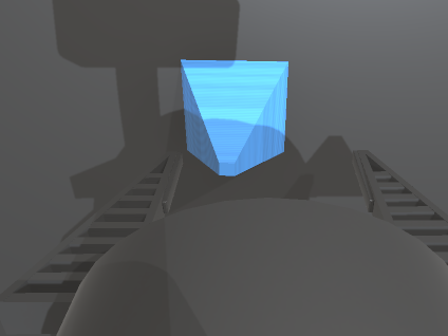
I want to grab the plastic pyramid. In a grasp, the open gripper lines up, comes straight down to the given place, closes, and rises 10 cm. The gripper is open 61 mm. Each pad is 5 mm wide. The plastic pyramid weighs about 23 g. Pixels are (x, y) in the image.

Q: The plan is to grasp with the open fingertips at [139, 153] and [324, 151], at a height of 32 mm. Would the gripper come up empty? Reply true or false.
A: false
